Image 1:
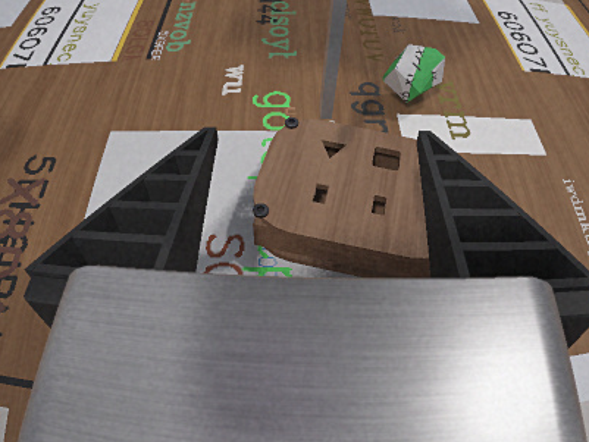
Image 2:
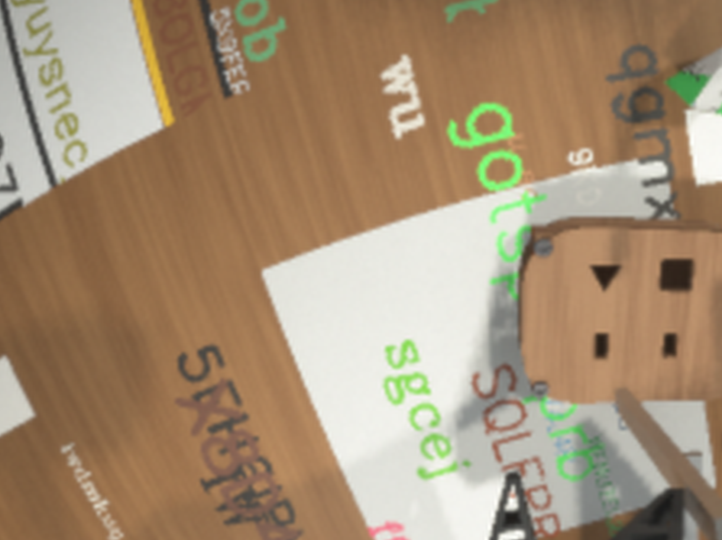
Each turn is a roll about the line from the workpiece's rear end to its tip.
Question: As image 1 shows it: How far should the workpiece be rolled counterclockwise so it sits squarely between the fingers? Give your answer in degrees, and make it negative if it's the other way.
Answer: -11
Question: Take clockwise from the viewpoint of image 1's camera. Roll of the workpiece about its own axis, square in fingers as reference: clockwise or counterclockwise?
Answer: counterclockwise
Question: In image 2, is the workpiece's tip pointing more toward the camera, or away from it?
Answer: away
